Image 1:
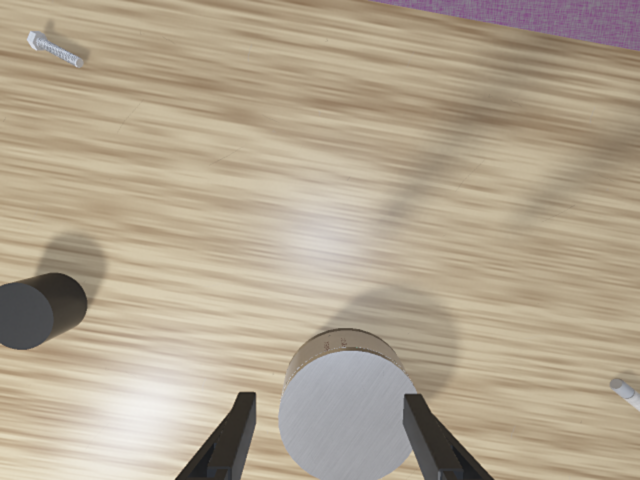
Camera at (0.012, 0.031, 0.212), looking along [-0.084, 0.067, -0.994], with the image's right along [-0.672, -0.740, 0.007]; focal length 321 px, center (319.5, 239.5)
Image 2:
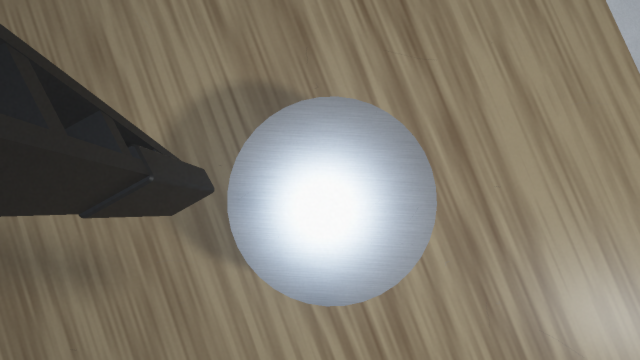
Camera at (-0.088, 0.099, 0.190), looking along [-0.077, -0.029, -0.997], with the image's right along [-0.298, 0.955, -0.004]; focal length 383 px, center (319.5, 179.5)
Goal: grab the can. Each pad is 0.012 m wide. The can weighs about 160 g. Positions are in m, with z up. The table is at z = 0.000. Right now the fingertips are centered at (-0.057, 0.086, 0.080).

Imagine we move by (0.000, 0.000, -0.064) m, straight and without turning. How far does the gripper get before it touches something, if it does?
About 0.046 m
